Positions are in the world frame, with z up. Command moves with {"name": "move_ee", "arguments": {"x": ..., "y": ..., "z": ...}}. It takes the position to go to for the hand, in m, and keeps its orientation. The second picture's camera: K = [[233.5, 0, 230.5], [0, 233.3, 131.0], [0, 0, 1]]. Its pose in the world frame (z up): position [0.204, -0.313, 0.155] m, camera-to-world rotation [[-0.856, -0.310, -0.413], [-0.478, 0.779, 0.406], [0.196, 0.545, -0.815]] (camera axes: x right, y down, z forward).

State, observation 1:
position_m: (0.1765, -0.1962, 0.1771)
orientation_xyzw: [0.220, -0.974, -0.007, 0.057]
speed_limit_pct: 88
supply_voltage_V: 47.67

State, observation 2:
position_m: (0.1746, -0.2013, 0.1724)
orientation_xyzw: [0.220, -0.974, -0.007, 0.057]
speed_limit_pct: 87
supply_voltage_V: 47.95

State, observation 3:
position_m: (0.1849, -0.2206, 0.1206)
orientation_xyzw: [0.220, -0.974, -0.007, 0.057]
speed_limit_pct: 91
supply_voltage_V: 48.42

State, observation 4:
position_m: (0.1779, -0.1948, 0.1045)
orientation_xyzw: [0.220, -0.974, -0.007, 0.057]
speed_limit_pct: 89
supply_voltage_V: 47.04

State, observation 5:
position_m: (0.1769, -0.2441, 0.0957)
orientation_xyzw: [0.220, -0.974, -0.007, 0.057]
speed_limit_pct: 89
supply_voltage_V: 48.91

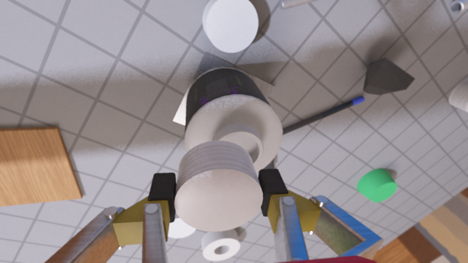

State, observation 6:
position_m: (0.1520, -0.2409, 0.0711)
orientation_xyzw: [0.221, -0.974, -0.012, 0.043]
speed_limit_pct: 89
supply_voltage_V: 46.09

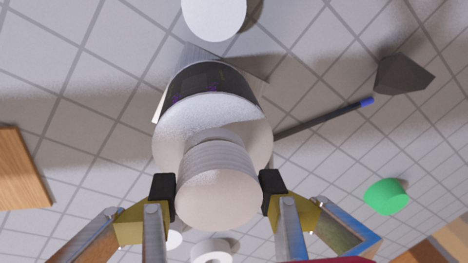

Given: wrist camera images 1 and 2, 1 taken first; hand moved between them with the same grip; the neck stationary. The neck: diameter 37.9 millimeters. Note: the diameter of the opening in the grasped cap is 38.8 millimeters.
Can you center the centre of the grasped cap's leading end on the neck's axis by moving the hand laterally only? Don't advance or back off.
{"name": "move_ee", "arguments": {"x": 0.1519, "y": -0.2409, "z": 0.0711}}
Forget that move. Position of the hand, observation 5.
(0.1769, -0.2441, 0.0957)
